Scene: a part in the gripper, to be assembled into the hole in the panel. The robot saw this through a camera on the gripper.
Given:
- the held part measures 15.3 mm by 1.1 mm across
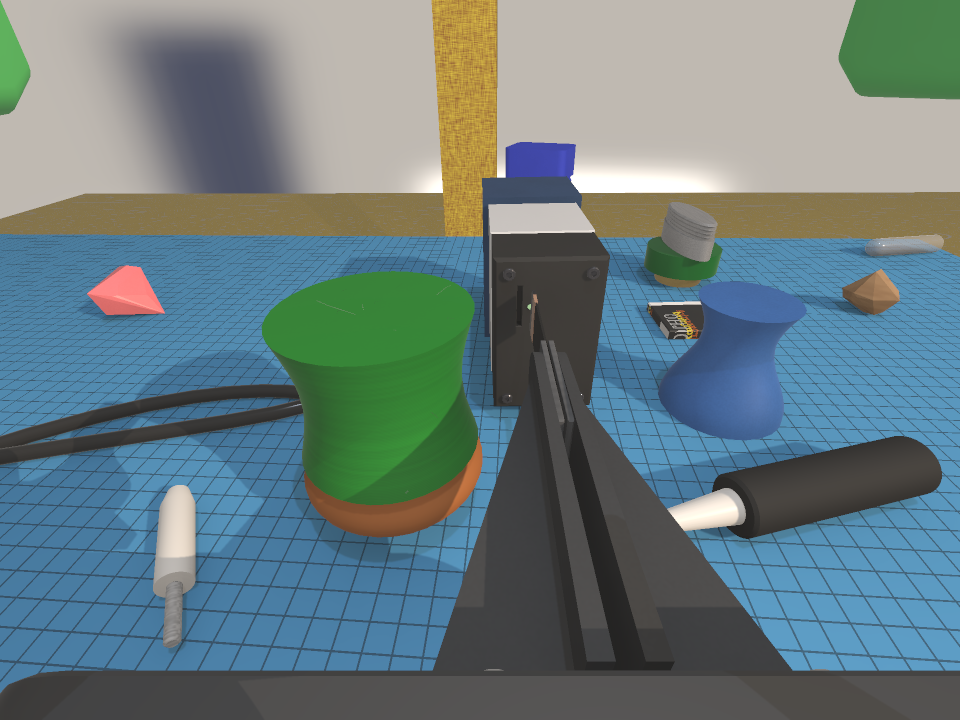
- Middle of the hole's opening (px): (519, 306)
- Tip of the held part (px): (532, 309)
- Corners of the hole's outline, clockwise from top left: (517, 286), (522, 286), (521, 326), (516, 326)
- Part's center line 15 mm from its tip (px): (536, 330)
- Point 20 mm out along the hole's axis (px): (523, 333)
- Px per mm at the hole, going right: 2.8
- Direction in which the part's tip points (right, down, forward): [0.00, -0.54, 0.84]
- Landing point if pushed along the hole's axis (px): (531, 304)
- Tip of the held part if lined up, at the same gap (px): (520, 311)

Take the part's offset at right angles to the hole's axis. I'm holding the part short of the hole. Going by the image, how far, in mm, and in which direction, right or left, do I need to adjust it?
4.3 mm, left

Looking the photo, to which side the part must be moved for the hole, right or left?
Left

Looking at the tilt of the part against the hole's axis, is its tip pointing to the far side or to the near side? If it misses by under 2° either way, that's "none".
none

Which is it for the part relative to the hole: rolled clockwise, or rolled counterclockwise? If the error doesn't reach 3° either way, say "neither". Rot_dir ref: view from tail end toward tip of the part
neither
